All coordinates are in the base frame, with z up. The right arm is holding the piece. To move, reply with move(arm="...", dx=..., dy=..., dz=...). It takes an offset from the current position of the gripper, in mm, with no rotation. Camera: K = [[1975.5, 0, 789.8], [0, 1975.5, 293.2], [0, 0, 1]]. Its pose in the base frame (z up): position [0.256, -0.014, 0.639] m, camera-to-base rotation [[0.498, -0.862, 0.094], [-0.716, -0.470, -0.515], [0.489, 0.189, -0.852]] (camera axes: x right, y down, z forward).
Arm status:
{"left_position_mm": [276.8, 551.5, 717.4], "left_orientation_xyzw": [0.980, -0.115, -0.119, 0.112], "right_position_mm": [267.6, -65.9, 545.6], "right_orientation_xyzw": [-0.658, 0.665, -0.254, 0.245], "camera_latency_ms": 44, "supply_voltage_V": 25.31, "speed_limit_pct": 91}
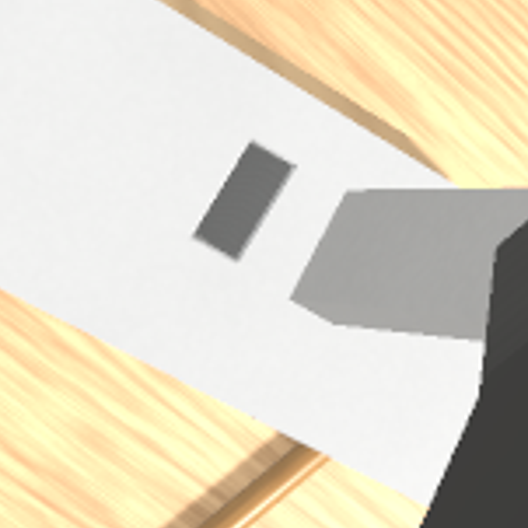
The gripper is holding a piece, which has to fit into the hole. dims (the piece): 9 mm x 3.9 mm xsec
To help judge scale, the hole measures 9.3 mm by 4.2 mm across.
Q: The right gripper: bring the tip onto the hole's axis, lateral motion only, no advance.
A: move(arm="right", dx=0.0, dy=0.0, dz=0.0)
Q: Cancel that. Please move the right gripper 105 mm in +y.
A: move(arm="right", dx=0.0, dy=105.0, dz=0.0)
